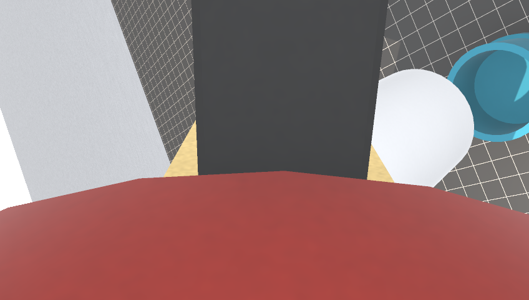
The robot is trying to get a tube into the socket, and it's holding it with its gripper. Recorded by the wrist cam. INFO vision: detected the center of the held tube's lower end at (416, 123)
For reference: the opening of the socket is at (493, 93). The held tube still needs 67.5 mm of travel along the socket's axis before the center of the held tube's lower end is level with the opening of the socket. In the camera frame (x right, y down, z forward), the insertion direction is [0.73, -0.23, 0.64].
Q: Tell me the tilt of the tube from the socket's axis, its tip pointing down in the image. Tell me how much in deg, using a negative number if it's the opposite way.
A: -7
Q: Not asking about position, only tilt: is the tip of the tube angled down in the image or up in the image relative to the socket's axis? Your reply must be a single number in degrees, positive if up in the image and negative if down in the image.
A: +7
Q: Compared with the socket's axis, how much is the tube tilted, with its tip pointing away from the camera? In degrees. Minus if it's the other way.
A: +1
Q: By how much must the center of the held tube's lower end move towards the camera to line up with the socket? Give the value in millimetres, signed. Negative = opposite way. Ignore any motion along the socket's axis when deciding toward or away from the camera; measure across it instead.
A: 0.0
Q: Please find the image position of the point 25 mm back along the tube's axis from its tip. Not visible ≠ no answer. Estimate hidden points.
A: (380, 148)
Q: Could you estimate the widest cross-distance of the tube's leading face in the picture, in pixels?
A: 112 px
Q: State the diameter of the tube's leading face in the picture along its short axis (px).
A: 99 px
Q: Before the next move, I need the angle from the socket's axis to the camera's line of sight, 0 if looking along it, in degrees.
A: 21°
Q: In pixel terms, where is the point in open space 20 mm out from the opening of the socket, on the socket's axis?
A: (474, 100)
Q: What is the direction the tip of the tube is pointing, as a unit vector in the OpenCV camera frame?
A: [0.67, -0.34, 0.66]
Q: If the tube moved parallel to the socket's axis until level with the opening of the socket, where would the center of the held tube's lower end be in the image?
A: (493, 93)
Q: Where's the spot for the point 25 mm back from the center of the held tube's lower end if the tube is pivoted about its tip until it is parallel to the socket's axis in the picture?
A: (374, 139)
